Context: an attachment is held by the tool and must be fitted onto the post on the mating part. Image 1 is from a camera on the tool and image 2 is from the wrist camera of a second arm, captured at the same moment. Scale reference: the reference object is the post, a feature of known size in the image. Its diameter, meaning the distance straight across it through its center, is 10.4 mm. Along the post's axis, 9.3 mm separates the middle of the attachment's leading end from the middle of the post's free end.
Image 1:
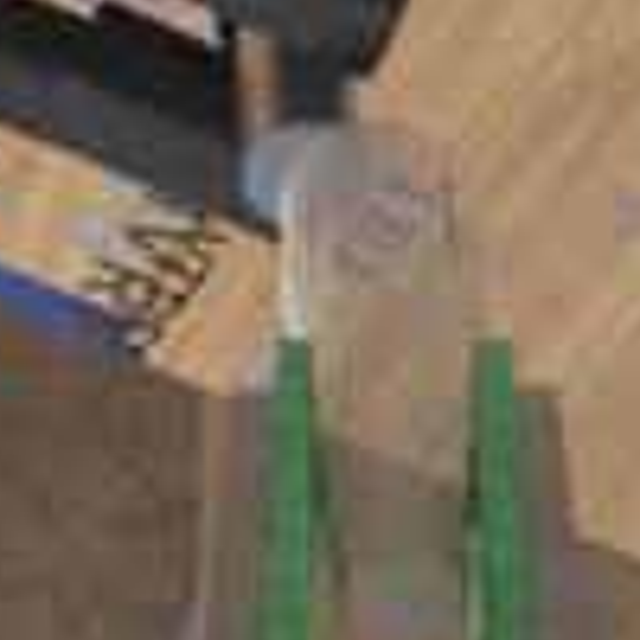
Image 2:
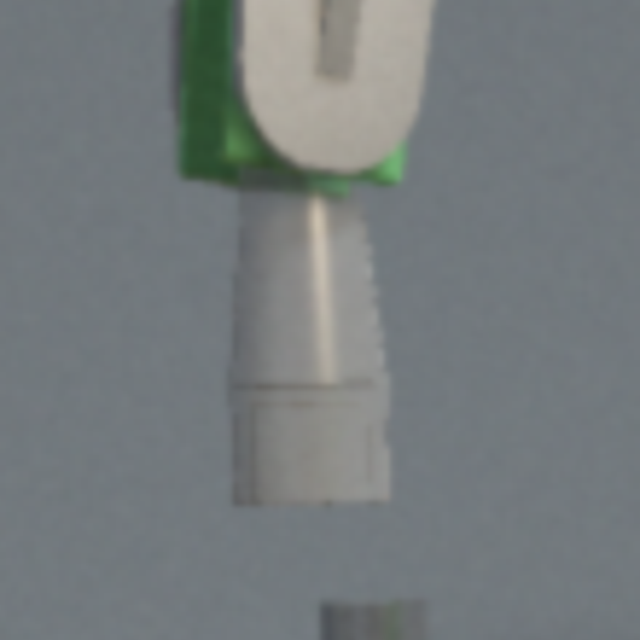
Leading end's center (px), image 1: (379, 198)
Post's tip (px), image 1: (306, 176)
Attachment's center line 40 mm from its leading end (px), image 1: (400, 548)
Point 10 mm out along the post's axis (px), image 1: (312, 246)
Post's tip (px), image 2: (373, 600)
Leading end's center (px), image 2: (312, 503)
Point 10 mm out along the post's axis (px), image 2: (370, 493)
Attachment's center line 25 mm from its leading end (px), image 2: (302, 236)
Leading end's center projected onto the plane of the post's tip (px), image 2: (315, 600)
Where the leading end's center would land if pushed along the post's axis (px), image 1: (370, 134)
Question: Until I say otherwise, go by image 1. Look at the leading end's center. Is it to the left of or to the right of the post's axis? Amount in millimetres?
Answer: Right, 6 mm
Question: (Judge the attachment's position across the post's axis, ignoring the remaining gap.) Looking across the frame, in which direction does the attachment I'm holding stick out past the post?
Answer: To the right.
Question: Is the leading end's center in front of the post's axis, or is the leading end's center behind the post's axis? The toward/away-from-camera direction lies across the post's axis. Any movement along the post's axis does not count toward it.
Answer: In front
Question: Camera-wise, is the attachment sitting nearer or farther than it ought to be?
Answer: nearer
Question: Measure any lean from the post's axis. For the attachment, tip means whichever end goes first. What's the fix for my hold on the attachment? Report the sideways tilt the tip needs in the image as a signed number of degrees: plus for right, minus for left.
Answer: -2°
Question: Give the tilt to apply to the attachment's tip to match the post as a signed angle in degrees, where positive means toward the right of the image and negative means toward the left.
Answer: -2°
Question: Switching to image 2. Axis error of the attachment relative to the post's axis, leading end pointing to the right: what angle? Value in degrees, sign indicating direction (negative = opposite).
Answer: 0
